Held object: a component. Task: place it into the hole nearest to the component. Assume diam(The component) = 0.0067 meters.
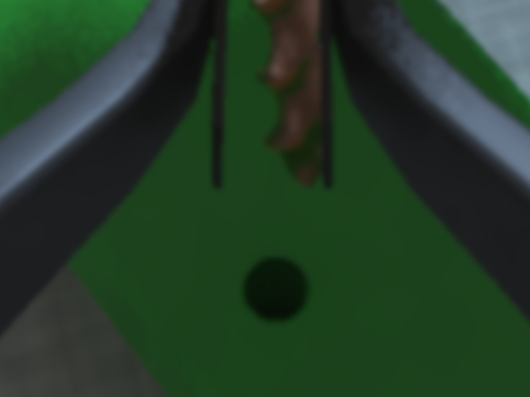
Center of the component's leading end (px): (297, 159)
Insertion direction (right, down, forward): [0.00, 0.48, 0.88]
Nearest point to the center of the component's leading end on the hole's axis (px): (275, 238)
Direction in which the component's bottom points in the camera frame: [0.04, 0.50, 0.87]
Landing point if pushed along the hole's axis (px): (296, 213)
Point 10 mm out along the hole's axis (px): (275, 261)

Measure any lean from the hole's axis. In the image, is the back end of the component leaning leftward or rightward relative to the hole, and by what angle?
Leftward, 2.2°

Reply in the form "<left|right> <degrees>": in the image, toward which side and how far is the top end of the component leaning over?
left 2.2
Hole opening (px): (275, 287)

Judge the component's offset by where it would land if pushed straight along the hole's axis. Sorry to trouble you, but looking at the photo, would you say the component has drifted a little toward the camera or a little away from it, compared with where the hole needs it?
away

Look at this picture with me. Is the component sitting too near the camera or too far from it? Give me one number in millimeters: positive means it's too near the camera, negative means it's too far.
-8.5 mm
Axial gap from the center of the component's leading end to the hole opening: 18.2 mm
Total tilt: 2.4°
